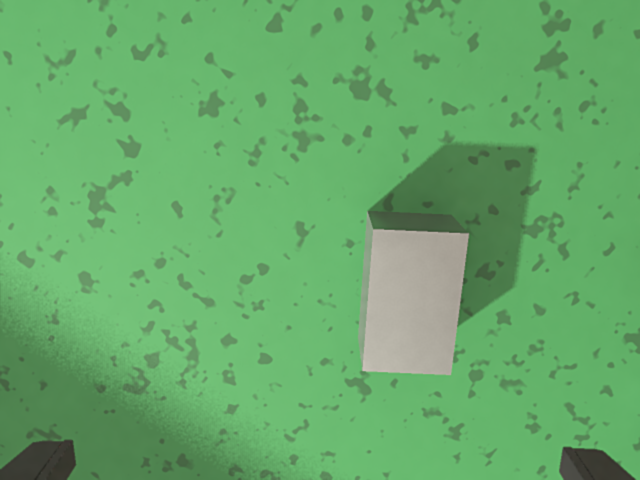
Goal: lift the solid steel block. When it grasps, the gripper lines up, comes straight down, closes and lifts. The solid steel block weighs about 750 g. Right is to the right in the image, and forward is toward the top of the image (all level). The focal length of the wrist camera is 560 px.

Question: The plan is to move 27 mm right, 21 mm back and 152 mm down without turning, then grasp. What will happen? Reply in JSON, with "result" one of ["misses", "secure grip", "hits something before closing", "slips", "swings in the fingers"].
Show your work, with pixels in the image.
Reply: Open fingertips: (265, 287) and (484, 290)
Their height above the table: 9 mm
Way in: clear.
The fingers overlap it by 25 mm from their tips.
Width at the pads: 41 mm
Once gripped, the pads press on it head-on.
Weight: about 750 g
Center of mass: (408, 290), 3 mm horizontally from the middle of where it's gripped
The pads can hold that.
Answer: {"result": "secure grip"}

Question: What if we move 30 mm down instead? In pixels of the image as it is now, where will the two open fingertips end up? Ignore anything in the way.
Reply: (121, 381) and (515, 386)

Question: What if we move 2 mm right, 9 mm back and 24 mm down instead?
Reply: (122, 422) and (526, 428)

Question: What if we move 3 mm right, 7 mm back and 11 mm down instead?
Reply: (110, 447) and (550, 454)

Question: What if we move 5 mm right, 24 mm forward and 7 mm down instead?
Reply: (98, 338) and (583, 345)
